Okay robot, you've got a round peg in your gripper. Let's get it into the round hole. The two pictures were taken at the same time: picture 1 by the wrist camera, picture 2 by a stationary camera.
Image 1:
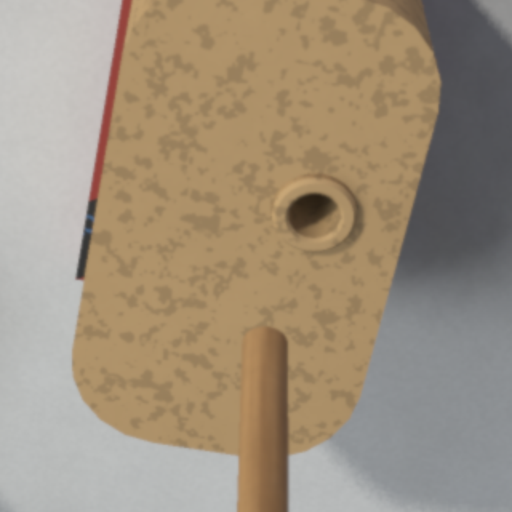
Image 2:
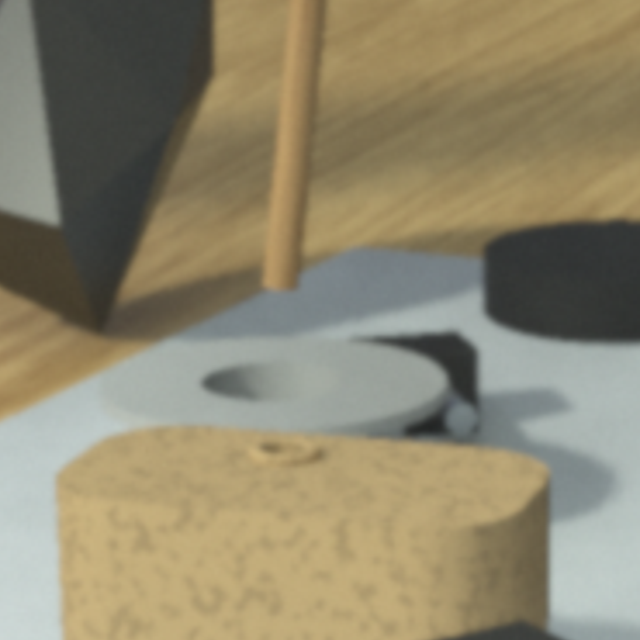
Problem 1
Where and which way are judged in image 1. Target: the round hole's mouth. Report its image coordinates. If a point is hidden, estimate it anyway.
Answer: x=314, y=217
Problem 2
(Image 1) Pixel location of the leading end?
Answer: x=264, y=343
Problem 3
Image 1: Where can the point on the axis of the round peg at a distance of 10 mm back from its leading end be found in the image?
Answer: x=263, y=426
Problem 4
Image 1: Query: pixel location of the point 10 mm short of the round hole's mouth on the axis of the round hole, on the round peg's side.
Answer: x=318, y=272
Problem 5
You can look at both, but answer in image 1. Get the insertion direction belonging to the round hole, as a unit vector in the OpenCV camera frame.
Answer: [0.00, -0.45, 0.89]
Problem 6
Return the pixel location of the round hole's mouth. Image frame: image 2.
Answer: x=284, y=446
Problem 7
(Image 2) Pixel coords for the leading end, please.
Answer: x=281, y=285
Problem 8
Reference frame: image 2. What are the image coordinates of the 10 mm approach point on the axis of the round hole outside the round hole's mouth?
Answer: x=282, y=362
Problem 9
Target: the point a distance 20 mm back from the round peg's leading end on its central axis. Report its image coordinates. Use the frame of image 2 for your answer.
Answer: x=298, y=110
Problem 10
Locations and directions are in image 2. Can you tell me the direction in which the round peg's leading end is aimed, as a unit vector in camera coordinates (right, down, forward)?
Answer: [-0.09, 0.94, 0.32]
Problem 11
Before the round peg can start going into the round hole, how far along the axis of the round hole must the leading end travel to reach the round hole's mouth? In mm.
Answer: 20.2 mm
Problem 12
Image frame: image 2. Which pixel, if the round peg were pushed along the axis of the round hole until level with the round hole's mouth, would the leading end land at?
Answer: x=284, y=458
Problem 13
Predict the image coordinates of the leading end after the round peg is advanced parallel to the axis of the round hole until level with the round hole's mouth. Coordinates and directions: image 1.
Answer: x=264, y=223
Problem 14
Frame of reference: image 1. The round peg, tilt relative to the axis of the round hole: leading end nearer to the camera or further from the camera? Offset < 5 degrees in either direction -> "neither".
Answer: nearer
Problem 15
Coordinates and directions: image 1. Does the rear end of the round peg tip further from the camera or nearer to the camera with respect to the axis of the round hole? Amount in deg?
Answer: further, 7 degrees
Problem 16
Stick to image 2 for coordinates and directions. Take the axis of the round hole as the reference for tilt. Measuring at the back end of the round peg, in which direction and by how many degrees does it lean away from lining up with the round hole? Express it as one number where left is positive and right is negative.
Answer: -6°
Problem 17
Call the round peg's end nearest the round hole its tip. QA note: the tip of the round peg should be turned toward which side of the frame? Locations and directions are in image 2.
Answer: Right
